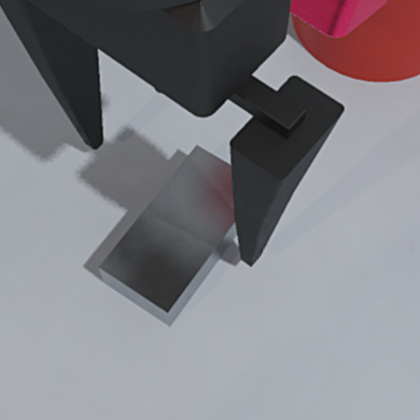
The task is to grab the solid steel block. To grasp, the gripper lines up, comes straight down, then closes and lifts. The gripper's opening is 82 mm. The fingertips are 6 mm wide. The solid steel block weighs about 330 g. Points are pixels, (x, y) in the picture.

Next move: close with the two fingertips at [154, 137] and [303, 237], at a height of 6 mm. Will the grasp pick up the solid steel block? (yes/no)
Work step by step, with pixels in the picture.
Way in: clear.
The fingers overlap it by 11 mm from their tips.
Width at the pads: 33 mm
Once gripped, the pads press on it head-on.
Weight: about 330 g
Center of mass: [183, 233], 30 mm horizontally from the middle of where it's gripped
The pads can hold that.
Answer: yes
